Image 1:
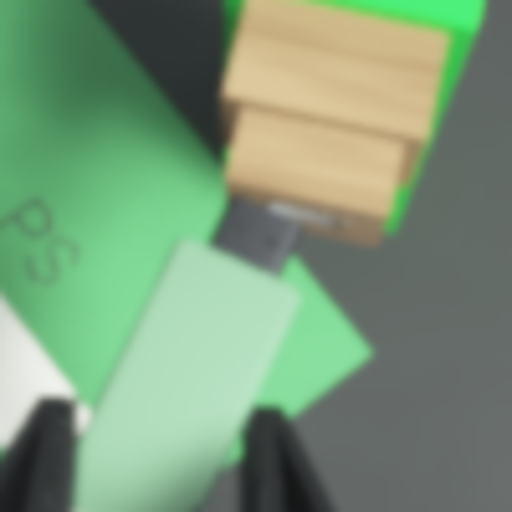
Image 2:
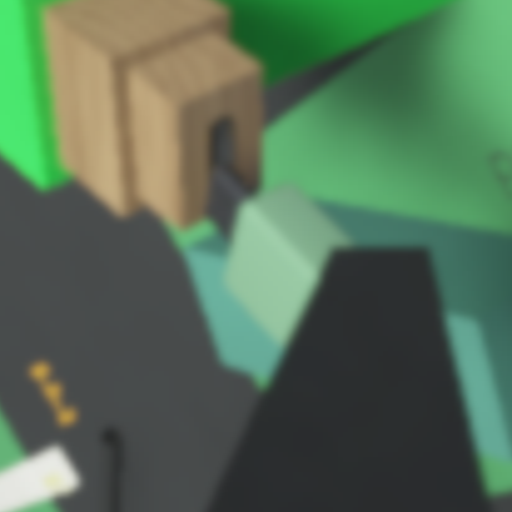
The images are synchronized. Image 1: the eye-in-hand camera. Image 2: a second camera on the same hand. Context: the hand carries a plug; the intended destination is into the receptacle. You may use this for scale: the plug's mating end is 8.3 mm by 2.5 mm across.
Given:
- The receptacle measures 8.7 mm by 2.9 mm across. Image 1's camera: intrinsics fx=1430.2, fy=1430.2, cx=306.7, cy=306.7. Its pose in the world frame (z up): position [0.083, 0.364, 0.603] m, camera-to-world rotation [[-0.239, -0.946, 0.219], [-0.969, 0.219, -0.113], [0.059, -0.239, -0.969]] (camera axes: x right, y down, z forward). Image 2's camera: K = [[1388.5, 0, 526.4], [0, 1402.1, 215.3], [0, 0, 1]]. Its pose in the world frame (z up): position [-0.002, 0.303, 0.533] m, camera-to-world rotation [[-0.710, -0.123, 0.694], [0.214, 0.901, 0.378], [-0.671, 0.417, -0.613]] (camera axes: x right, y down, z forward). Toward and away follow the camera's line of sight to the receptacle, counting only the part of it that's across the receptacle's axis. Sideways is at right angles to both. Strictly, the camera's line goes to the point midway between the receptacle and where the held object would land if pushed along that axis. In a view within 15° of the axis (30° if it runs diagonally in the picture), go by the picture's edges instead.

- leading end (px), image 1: [267, 210]
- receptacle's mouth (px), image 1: [303, 214]
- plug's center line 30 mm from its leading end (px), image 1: [140, 478]
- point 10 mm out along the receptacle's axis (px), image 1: [283, 306]
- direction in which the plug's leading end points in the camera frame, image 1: [0.41, -0.88, 0.24]
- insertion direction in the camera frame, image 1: [0.21, -0.95, 0.25]
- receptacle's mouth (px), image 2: [221, 151]
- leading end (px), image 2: [215, 188]
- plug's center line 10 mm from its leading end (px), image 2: [274, 251]
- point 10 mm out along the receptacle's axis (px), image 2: [283, 198]
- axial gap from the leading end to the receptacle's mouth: 1 mm
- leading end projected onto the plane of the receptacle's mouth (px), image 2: [209, 184]
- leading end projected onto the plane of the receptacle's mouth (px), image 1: [269, 201]
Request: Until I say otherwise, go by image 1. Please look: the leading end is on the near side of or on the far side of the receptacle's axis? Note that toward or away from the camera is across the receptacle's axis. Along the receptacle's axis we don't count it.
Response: near side
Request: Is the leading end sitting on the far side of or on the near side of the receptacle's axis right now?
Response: near side
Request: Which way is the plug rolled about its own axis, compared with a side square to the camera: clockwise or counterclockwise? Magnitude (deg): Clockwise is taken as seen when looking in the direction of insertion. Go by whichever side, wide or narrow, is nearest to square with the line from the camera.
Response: Unclear from this view: probably between 2° clockwise and 27° counterclockwise. A closer look or another angle would help.
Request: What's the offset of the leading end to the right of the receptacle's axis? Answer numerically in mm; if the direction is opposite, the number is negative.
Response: -4
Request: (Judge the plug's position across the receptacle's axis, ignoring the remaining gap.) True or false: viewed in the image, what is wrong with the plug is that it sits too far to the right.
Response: False
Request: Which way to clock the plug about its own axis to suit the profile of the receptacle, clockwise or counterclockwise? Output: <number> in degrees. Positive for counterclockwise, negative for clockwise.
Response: 3
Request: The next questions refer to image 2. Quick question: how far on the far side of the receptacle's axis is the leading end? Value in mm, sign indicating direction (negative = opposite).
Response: 2
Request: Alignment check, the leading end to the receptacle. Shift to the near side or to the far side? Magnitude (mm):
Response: near side, 2 mm
